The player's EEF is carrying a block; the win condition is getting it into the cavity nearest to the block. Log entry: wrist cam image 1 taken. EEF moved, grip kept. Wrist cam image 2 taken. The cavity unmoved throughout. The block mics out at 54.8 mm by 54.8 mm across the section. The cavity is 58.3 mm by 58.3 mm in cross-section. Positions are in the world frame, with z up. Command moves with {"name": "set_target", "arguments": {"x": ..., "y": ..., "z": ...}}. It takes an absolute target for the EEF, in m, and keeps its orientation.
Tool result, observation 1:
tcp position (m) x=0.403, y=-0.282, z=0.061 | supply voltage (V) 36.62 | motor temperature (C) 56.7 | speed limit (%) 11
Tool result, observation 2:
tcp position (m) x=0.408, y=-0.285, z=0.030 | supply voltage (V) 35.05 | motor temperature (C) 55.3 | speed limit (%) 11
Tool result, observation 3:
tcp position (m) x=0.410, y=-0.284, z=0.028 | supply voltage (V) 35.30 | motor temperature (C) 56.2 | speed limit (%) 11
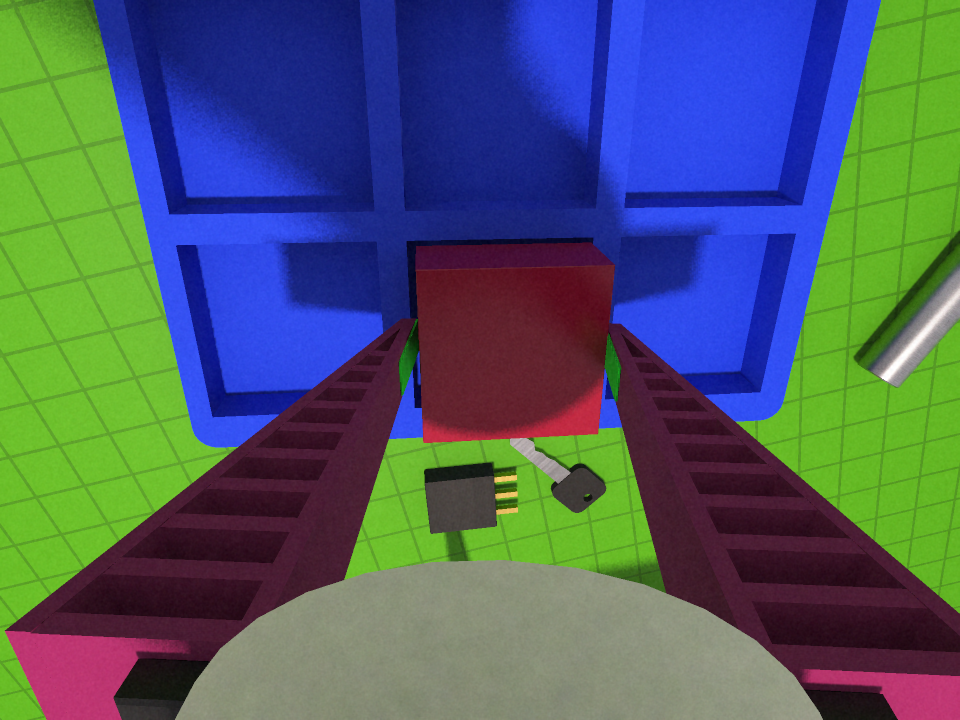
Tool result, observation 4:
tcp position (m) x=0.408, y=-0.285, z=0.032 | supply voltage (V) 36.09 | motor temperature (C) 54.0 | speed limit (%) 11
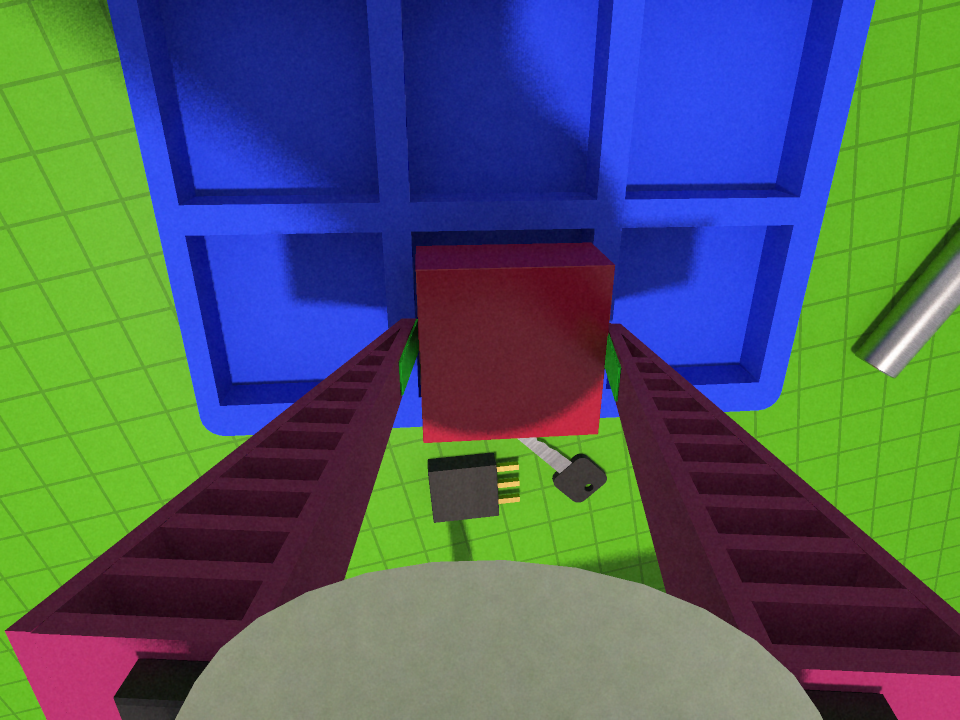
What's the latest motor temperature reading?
54.0 C
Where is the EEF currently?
x=0.408, y=-0.285, z=0.032
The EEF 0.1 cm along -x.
{"name": "set_target", "arguments": {"x": 0.407, "y": -0.285, "z": 0.032}}
